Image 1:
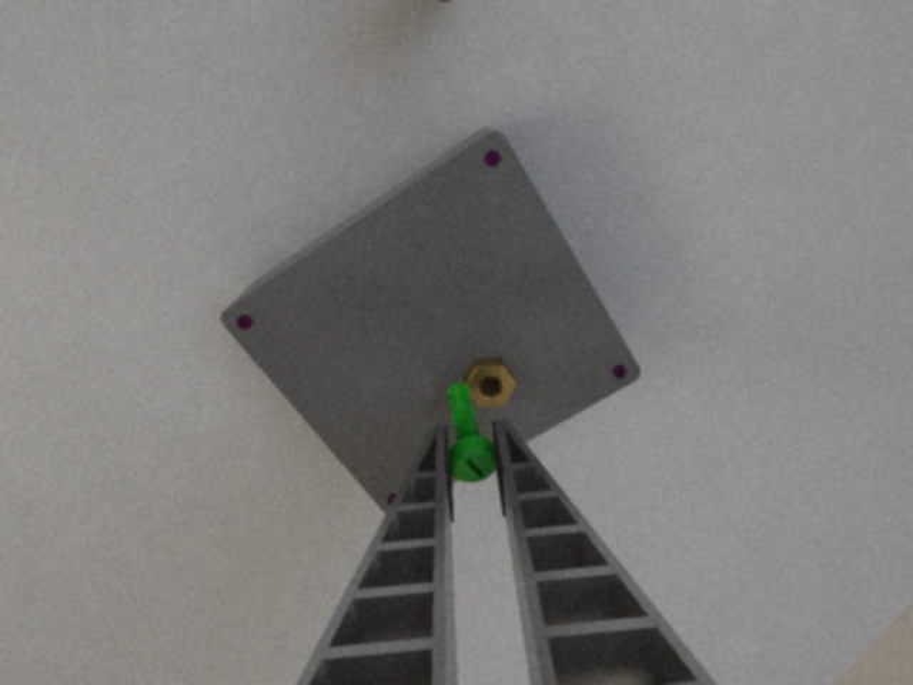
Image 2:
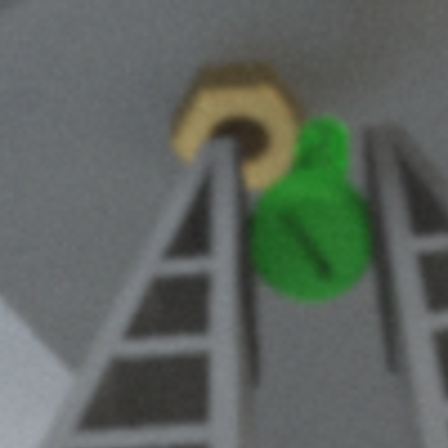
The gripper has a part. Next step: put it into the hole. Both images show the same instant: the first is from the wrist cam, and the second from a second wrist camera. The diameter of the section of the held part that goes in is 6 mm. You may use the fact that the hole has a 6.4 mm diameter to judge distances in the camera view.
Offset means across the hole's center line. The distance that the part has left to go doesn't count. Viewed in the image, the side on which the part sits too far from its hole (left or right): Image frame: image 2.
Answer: Right

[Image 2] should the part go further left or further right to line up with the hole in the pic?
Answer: further left

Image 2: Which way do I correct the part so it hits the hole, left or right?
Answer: left

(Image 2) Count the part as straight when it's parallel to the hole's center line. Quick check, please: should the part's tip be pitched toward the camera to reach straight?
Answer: Yes

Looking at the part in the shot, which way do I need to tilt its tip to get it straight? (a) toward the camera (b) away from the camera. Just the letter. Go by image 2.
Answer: a

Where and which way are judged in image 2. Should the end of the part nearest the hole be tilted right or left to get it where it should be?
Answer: left

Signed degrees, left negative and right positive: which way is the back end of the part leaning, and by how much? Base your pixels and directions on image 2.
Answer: -5°
